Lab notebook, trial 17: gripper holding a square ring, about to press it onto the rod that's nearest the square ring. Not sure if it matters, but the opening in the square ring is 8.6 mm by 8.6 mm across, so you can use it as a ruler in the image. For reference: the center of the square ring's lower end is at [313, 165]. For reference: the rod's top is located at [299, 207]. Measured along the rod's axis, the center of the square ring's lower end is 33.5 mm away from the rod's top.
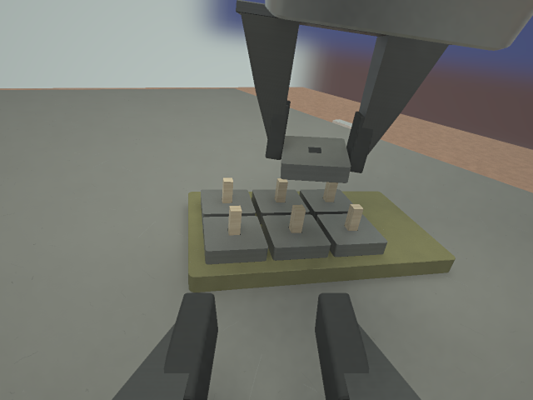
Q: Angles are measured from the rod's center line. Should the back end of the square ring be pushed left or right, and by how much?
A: Right, 4°
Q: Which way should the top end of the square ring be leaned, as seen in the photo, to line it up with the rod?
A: Right
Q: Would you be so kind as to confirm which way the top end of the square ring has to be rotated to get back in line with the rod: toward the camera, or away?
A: Away
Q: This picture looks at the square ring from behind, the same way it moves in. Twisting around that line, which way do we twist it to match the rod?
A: Counterclockwise.
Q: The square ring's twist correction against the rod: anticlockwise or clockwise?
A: The twist correction is anticlockwise.
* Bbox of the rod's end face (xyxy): [292, 204, 305, 210]
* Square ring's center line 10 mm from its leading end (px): [314, 152]
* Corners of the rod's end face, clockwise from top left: [292, 204], [302, 204], [305, 209], [295, 210]
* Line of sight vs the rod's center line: 62°
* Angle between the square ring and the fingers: 11°
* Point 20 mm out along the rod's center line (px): [303, 182]
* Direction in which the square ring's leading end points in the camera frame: [-0.01, 0.82, 0.58]
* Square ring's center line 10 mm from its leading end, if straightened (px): [315, 151]
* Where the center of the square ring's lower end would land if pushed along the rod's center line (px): [305, 207]
